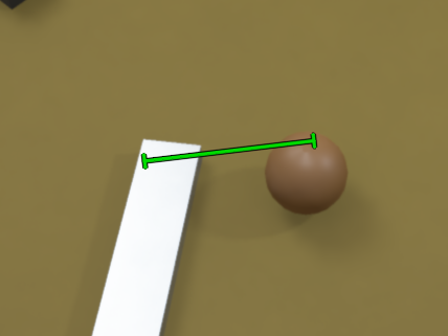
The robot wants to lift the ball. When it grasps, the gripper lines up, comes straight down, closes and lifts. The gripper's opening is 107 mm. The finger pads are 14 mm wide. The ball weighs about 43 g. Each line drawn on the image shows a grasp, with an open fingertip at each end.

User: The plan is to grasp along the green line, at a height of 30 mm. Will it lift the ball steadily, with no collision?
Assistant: No
